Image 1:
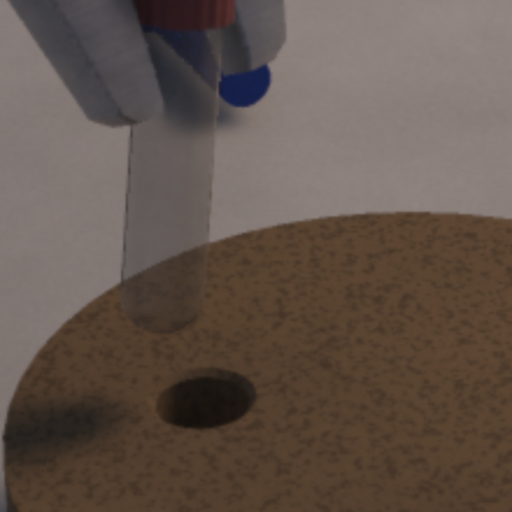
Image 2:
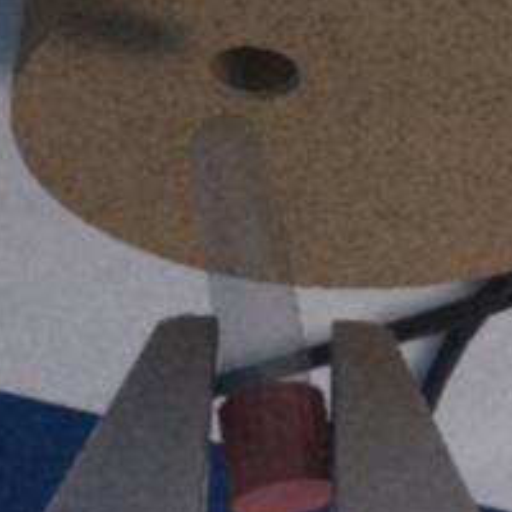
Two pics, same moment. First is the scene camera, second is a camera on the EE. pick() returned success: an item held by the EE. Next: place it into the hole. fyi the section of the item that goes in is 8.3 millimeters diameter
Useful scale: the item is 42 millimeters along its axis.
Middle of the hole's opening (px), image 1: (202, 397)
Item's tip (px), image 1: (160, 330)
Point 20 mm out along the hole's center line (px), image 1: (195, 223)
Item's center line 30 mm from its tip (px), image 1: (179, 39)
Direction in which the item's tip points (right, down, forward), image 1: [-0.08, 0.97, 0.21]
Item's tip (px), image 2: (224, 120)
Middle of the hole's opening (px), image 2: (251, 74)
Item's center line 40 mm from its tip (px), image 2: (283, 478)
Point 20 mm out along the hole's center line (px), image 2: (243, 238)
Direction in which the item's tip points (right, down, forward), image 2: [-0.19, -0.88, 0.43]
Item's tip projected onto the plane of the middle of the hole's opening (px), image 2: (227, 57)
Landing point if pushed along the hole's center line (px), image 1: (163, 396)

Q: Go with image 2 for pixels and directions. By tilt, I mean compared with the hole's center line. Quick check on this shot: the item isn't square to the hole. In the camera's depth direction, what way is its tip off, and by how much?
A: Away from the camera, 3°

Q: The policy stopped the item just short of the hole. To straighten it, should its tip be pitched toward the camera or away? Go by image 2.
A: Its tip should be pitched toward the camera.

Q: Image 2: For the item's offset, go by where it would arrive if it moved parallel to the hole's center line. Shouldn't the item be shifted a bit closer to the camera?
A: No

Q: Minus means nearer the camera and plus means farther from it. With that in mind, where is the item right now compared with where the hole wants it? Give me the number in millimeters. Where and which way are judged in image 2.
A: -3 mm

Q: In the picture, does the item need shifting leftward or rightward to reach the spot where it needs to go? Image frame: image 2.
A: It needs shifting rightward.

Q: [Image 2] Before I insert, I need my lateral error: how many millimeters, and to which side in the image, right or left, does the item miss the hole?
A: 3 mm, left

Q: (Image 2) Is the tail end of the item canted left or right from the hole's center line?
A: Right

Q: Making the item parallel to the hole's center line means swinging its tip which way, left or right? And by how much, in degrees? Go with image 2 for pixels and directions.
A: Right, 11°

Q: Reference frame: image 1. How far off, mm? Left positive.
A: 4 mm

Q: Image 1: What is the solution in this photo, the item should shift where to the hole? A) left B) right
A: B

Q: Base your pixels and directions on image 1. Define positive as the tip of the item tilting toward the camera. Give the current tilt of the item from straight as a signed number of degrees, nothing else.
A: 9
